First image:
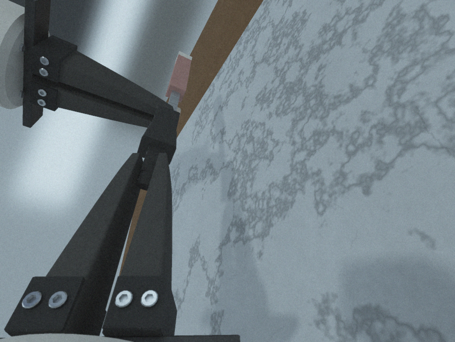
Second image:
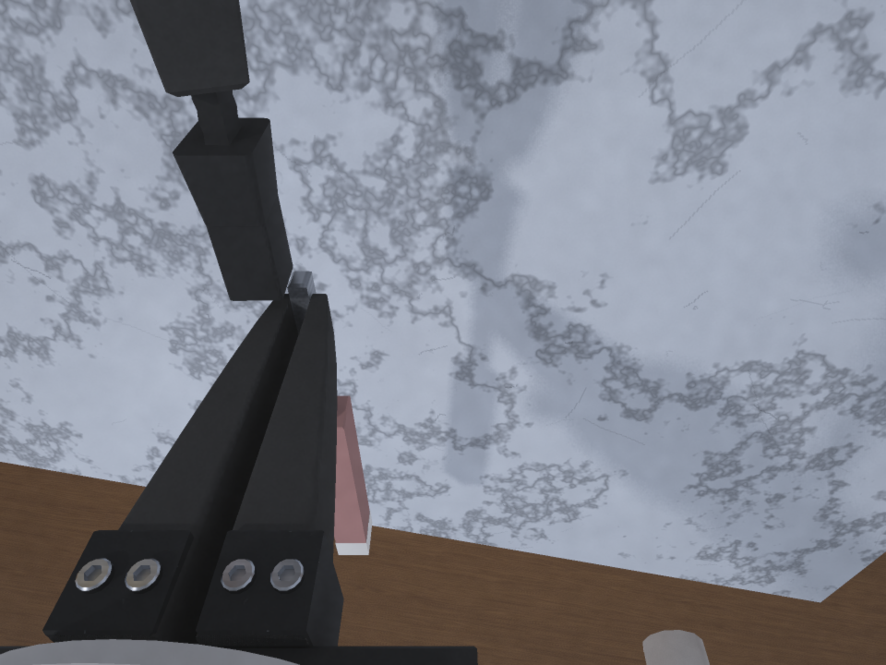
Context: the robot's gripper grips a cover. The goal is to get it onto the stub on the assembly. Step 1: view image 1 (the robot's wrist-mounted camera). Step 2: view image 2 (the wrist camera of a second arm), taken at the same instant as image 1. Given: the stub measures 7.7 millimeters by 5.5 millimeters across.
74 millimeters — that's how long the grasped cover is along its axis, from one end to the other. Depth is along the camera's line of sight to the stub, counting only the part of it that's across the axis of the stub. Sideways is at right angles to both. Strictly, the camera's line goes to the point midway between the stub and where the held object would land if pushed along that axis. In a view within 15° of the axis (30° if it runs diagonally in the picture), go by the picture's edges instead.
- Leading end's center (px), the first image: [166, 116]
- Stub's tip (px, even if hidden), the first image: [167, 127]
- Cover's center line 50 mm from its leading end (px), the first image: [154, 159]
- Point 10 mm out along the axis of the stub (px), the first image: [165, 135]
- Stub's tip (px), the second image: [299, 277]
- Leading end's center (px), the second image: [262, 282]
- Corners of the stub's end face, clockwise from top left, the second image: [294, 271], [308, 271], [303, 283], [290, 283]
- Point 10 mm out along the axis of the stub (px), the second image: [292, 247]
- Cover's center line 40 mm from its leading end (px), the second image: [226, 144]
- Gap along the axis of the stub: 0 mm
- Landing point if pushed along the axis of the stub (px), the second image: [263, 284]
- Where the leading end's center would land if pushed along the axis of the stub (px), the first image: [166, 116]
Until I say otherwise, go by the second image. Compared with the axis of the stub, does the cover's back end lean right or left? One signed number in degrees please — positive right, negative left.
0.5
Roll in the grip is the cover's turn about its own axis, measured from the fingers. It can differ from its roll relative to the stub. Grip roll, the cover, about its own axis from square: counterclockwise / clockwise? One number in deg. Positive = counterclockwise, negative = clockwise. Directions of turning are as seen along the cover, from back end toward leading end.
-23.9
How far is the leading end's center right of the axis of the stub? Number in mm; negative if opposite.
-10
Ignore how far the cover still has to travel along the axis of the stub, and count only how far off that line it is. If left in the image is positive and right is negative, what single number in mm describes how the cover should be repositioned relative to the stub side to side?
-10 mm
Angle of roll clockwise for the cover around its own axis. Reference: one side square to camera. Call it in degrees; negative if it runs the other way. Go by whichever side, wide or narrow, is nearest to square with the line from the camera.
20.9
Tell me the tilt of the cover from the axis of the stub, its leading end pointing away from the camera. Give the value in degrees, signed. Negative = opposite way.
1.3
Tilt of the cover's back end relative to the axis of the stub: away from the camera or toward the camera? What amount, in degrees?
Toward, 1.3 degrees
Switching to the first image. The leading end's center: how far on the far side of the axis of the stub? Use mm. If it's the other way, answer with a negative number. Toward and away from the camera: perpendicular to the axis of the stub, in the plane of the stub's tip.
-10
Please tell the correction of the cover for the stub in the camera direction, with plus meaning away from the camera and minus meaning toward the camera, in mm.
+10 mm
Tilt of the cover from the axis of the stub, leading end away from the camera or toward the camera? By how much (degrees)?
Toward, 0.8 degrees
